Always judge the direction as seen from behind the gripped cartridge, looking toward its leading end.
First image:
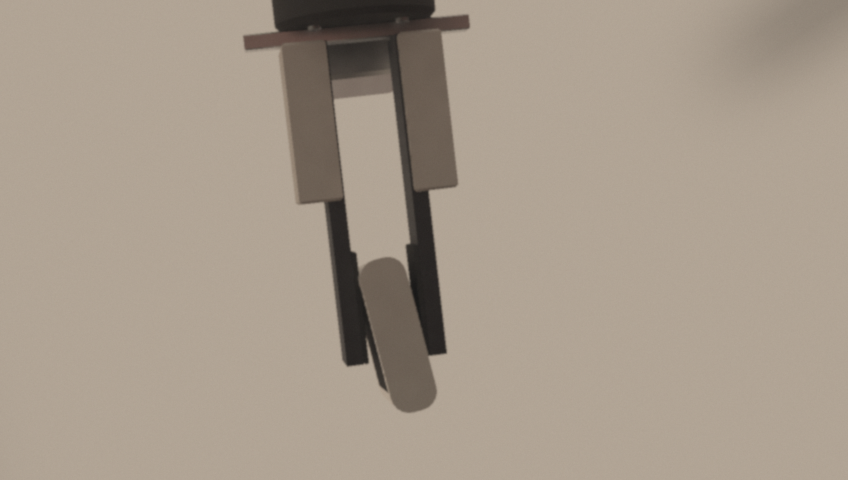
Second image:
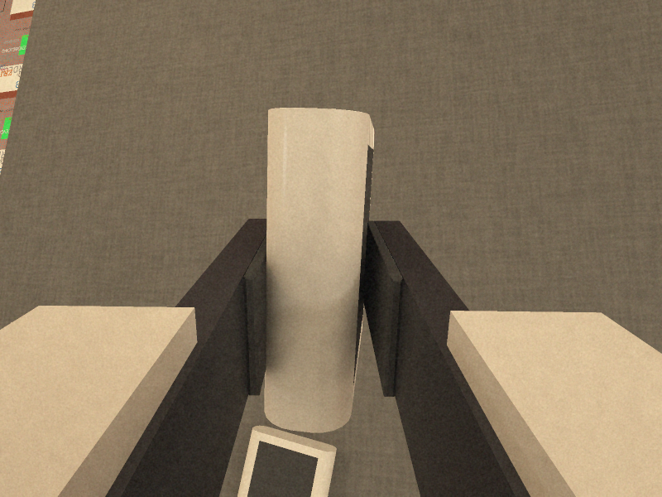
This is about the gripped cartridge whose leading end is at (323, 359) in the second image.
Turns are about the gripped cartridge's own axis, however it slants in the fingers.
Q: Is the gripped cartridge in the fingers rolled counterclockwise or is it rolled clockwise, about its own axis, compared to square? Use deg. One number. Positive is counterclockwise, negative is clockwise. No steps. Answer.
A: -7.8
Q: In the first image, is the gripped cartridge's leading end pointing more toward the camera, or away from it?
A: Toward
